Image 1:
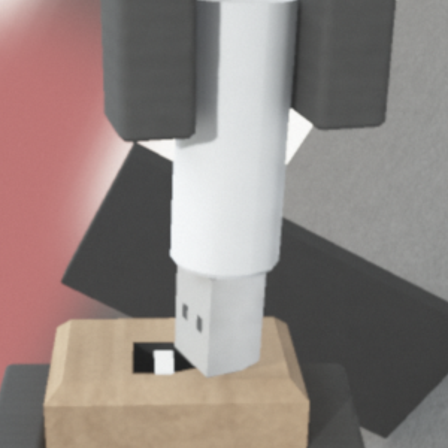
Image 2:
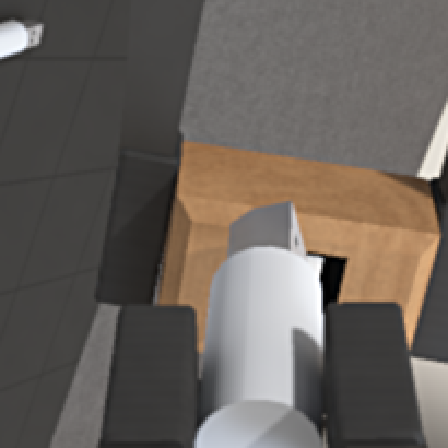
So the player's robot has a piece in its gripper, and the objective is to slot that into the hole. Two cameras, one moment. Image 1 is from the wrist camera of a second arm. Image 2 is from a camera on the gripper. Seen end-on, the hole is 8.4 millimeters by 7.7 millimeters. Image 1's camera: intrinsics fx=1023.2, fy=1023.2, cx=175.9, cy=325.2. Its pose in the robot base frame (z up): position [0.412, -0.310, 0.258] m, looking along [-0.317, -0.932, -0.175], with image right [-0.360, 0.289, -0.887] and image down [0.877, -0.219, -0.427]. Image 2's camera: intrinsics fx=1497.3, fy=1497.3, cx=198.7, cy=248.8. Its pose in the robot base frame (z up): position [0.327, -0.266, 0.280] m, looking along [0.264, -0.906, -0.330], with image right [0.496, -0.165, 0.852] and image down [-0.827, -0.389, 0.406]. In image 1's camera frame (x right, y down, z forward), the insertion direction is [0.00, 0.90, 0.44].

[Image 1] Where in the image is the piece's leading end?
(218,357)
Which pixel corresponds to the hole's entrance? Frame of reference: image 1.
(164,357)
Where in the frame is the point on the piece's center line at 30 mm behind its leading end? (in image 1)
(233,94)
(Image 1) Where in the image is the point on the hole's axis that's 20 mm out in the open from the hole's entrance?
(162,200)
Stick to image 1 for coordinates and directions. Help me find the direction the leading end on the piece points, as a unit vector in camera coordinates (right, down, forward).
[-0.03, 0.90, 0.43]
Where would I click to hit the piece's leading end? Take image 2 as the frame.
(268,237)
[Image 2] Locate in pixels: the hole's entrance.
(308,283)
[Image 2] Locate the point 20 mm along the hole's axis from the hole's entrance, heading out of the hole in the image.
(315,381)
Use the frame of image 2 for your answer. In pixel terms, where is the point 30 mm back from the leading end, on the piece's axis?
(261,390)
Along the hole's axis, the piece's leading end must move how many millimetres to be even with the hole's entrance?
3.6 mm
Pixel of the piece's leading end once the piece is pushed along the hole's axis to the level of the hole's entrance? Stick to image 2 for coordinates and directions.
(267,221)
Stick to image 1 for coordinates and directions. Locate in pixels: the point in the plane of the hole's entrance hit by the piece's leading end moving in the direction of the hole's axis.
(218,385)
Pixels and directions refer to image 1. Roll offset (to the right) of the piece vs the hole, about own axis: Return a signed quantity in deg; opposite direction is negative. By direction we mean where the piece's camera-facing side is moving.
24
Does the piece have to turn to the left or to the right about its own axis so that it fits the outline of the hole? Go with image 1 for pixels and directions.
left
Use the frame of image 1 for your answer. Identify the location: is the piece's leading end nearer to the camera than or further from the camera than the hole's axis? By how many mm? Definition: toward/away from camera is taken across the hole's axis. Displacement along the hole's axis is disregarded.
nearer, 7.0 mm
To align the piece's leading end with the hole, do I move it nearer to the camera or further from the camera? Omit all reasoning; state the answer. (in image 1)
further
